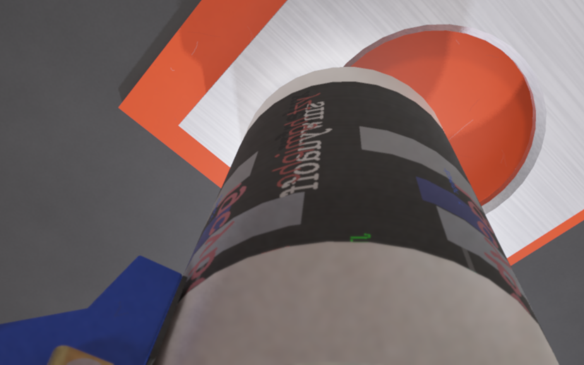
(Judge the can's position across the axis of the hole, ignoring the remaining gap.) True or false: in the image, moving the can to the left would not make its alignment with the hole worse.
False

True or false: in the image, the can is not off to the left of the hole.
False

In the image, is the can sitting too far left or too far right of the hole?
Left

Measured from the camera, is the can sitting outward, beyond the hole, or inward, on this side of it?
Outward

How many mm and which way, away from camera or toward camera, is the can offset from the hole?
2.0 mm away from the camera.
